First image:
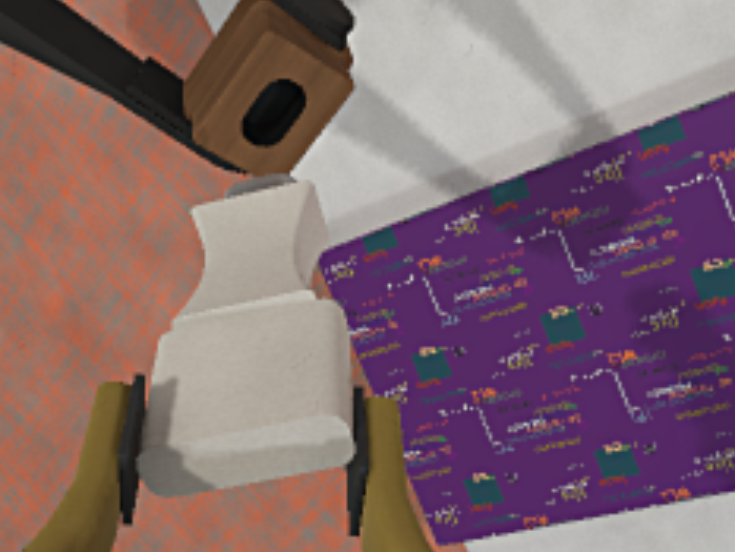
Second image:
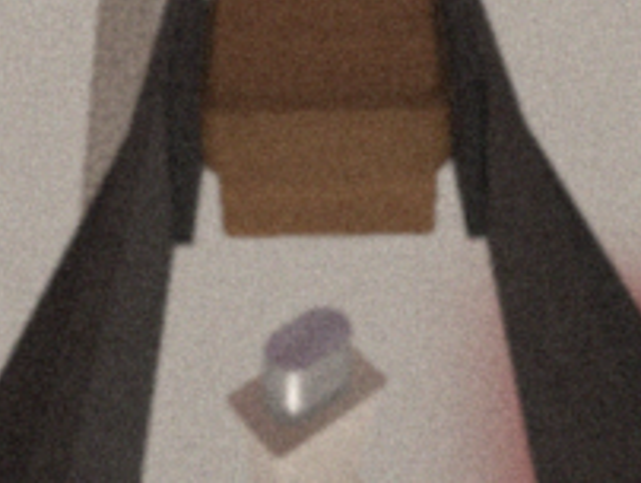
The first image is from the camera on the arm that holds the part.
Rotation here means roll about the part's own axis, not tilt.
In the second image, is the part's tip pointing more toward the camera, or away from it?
toward
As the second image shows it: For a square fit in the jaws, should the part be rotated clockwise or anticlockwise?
anticlockwise
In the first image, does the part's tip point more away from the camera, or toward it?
away
